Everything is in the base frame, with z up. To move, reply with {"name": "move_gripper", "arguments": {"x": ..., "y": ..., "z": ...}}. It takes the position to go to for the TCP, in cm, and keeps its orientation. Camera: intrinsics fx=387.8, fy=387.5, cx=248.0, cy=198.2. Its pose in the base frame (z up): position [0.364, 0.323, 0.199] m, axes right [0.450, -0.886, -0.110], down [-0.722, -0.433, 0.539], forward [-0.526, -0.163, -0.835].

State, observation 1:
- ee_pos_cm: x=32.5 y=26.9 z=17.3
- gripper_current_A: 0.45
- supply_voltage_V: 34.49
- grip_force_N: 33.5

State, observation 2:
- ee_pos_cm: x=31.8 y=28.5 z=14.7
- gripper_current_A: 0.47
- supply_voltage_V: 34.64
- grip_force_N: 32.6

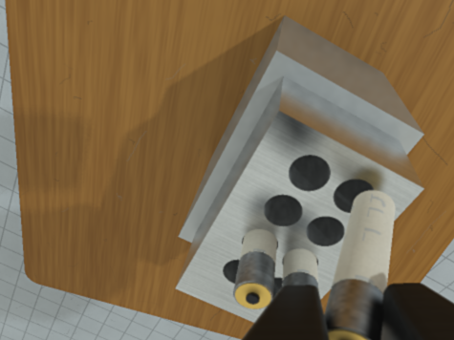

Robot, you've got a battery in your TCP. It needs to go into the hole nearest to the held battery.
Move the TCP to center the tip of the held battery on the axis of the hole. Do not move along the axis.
{"name": "move_gripper", "arguments": {"x": 31.5, "y": 28.8, "z": 14.7}}
